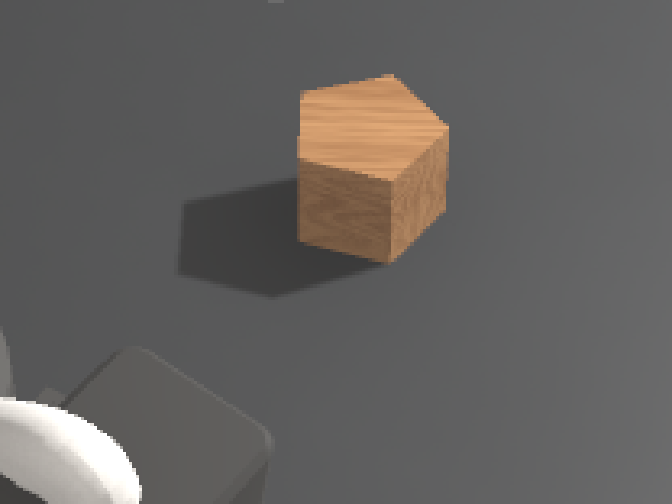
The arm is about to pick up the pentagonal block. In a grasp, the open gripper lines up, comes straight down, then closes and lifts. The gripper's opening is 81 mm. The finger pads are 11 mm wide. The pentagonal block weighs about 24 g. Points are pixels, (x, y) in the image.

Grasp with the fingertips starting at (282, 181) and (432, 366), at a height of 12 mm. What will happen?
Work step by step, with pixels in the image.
Way in: a finger hits the pentagonal block at (301, 118).
Answer: A finger hits the pentagonal block on the way in.
